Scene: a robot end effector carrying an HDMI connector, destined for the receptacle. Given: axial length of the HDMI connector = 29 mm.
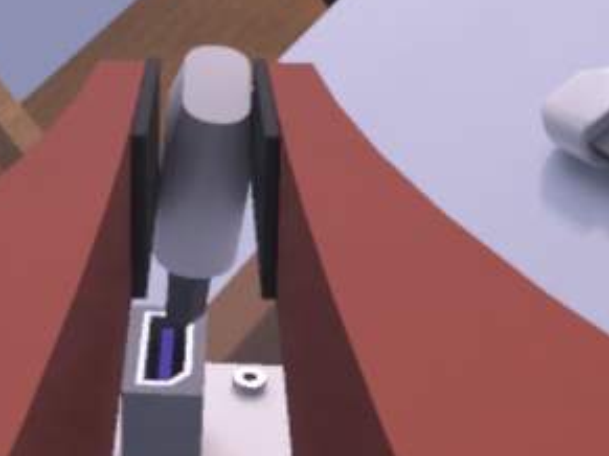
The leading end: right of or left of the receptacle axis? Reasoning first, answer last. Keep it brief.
Leading end at (186, 279), receptacle at (166, 347)
Gap along the axis ≈ 11.5 mm
Pushed straight in, it lands at (183, 365)
Its miss has a component of 17.9 px right
Scale that way ≈ 8.4 px/mm
Offset = 17.9 / 8.4 = 2.1 mm
Answer: right
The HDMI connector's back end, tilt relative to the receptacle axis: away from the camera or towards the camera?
towards
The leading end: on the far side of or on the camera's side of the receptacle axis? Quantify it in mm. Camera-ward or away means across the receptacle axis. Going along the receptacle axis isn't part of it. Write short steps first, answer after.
Leading end at (186, 279), receptacle at (166, 347)
Gap along the axis ≈ 11.5 mm
Pushed straight in, it lands at (183, 365)
Its miss has a component of 17.2 px towards the camera
Scale that way ≈ 4.7 px/mm
Offset = 17.2 / 4.7 = 3.7 mm
Answer: 3.7 mm to the camera's side
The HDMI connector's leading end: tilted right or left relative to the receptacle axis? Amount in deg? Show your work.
Leading end at (186, 279)
20 mm back along its center line: (206, 149)
If it were straight, that would be at (192, 118)
The difference has a component of 14.3 px right
At about 9.36 px/mm, that's 14.3 / 9.36 = 1.5 mm
Its back end leans asin(1.5 / 20) = 4° that way, so its leading end points left
Answer: 4 degrees left
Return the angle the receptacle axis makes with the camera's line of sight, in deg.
57
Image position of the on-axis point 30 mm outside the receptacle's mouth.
(173, 117)
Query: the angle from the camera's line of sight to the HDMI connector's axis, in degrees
43
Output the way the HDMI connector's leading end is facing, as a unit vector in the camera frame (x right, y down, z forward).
[-0.12, 0.78, 0.62]
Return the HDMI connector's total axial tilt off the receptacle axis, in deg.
18
